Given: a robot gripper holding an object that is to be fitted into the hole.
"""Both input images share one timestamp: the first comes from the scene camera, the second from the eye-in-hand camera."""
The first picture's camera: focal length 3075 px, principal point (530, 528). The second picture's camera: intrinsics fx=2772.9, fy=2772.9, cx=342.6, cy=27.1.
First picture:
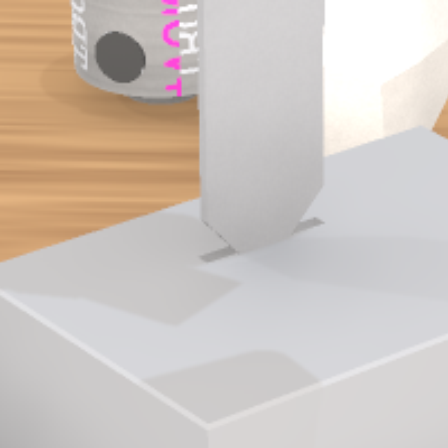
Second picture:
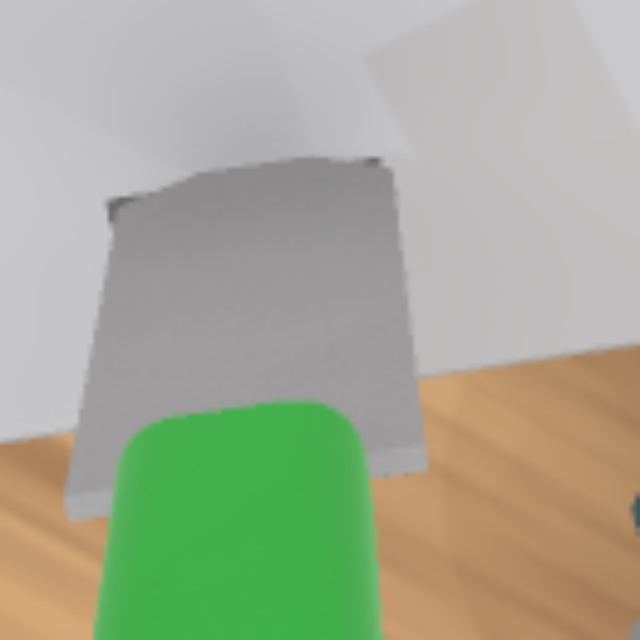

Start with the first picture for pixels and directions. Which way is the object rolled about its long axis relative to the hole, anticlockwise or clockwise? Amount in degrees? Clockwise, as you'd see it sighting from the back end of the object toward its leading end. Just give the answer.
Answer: 1 degree clockwise

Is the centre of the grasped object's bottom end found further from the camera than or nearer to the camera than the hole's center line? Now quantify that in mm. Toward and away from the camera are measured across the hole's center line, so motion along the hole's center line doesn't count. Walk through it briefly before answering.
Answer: The first picture: leading end at (262, 245), hole at (262, 239)
The second picture: leading end at (257, 169), hole at (245, 192)
Let g be the gap along the axis, d the offset away from the first picture's camera, and s the offset to the right in the first picture
s ≈ 0.1 mm
In the first picture it looks -1.0 mm out along the axis: 0.9 g + 0.44 d = -1.0
In the second picture it looks -2.1 mm out along the axis: 0.34 g + 0.85 d - 0.4 s = -2.1
Solving: g = 0.1 mm, d = -2.5 mm
Answer: 2.5 mm nearer

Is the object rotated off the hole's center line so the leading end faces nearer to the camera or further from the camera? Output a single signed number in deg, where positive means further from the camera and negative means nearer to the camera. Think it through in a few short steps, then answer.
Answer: If it were straight, the object would be seen about 64° from end-on
It's seen about 63° from end-on
Its back end leans 64 - 63 = 1° nearer to the camera, so its leading end points further from the camera
Answer: 1
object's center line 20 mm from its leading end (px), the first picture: (262, 136)
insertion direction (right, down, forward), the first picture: [-0.02, 0.85, 0.52]
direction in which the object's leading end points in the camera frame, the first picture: [-0.04, 0.84, 0.54]
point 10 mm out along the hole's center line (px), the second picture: (244, 232)
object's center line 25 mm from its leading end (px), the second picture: (253, 264)
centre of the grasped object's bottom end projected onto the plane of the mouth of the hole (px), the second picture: (257, 168)
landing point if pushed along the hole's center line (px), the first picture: (262, 246)
